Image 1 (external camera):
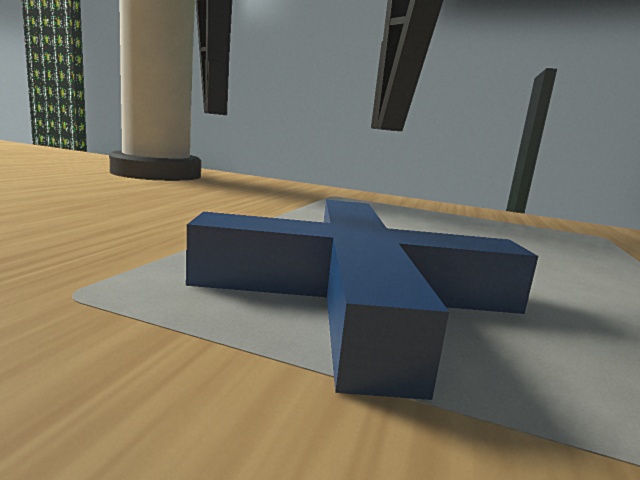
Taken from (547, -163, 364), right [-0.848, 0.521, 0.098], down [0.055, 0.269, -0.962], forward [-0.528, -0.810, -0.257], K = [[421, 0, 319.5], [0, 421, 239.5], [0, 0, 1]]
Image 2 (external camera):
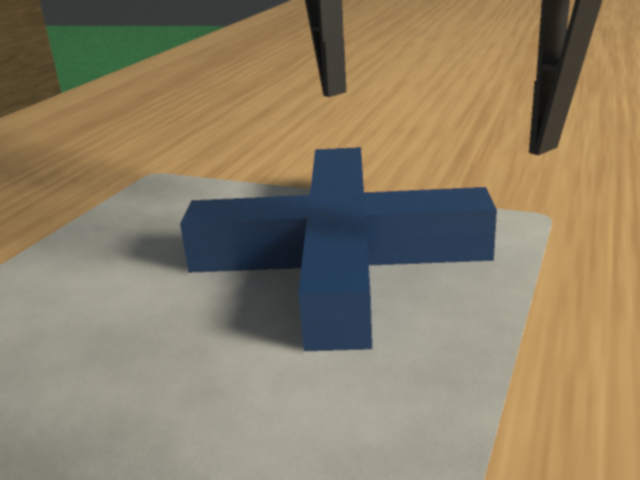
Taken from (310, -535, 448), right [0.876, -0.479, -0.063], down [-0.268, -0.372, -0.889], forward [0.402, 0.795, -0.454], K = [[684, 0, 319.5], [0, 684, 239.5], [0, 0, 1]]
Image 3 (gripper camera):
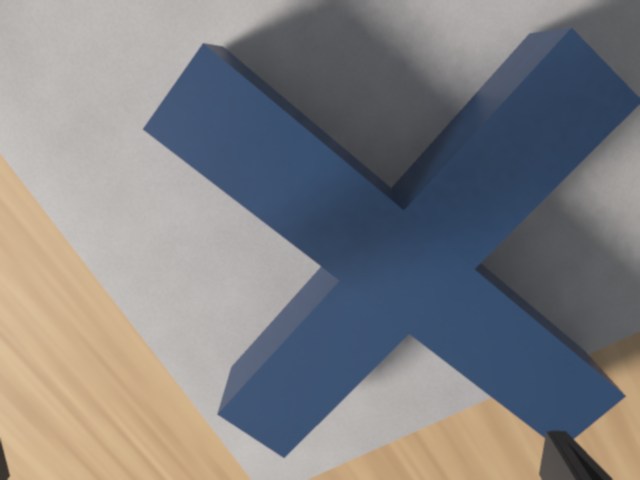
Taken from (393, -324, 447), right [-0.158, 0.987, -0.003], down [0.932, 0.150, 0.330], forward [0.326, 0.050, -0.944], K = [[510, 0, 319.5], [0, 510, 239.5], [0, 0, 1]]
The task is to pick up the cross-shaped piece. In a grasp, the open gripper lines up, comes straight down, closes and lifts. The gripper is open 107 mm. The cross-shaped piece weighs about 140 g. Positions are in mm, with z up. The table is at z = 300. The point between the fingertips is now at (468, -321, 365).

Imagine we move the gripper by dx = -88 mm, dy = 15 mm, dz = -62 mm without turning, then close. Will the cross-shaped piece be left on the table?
Yes.
